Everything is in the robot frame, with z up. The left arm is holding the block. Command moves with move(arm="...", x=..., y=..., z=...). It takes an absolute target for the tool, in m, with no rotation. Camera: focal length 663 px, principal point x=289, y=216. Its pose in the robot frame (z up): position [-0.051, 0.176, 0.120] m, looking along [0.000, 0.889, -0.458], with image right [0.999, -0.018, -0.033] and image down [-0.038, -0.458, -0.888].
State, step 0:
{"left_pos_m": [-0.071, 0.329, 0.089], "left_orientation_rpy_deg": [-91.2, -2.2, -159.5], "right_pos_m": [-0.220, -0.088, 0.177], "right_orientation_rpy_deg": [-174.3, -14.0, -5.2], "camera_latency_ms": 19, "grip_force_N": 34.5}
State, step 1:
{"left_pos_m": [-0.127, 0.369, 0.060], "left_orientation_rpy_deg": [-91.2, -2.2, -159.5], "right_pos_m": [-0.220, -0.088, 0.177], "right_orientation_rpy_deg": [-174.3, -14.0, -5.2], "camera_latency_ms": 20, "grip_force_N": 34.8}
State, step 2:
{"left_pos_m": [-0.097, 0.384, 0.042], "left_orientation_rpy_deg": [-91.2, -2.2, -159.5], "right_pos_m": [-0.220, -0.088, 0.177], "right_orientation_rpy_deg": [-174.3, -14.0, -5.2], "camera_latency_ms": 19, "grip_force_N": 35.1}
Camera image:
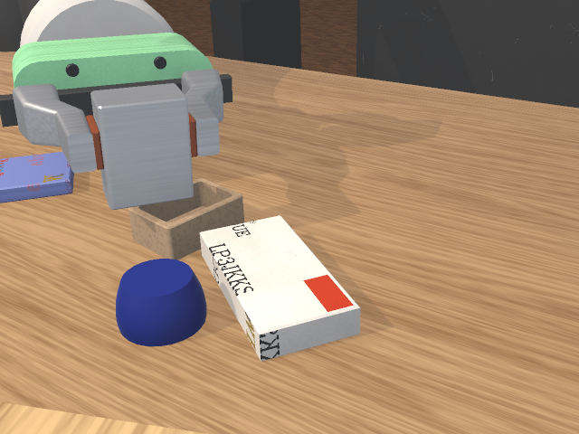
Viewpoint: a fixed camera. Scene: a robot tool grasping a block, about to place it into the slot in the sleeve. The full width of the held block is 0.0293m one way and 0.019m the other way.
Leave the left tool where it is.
move(arm="left", x=-0.097, y=0.384, z=0.042)
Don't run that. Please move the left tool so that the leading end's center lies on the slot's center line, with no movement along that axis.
move(arm="left", x=-0.085, y=0.391, z=0.042)
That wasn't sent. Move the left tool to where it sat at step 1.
move(arm="left", x=-0.127, y=0.369, z=0.060)
